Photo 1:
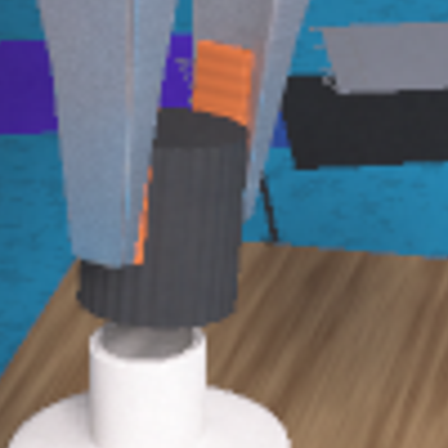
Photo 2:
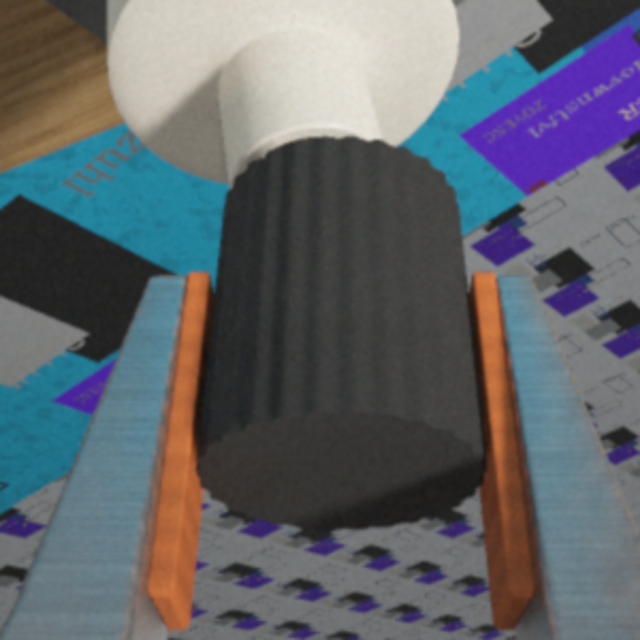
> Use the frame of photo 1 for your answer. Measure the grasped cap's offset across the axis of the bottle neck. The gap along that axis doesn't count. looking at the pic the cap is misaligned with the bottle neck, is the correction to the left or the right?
to the left

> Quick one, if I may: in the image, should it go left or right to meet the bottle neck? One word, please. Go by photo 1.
left

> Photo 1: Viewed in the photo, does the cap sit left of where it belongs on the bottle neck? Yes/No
No

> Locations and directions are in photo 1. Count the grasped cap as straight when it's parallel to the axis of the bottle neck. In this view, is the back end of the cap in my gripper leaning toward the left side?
No

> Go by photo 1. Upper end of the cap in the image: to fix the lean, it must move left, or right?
left

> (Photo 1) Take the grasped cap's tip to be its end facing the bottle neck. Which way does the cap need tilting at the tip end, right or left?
Right

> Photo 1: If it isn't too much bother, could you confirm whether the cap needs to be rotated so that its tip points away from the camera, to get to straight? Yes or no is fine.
Yes

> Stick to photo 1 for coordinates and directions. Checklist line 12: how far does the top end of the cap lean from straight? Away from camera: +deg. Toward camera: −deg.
8.6°

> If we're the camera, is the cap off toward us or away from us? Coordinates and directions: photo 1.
toward us

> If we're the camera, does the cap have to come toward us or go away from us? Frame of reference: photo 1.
away from us
